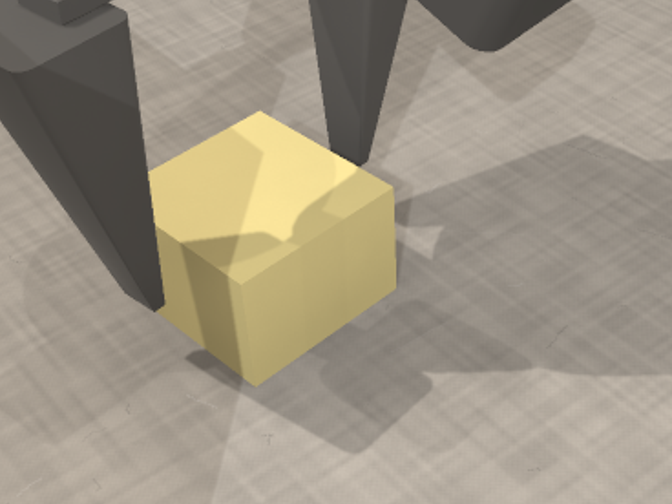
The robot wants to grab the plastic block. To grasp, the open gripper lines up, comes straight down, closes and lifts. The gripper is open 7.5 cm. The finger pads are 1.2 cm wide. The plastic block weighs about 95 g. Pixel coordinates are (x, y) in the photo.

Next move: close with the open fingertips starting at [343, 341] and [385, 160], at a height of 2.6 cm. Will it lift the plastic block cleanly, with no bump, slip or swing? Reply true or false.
false
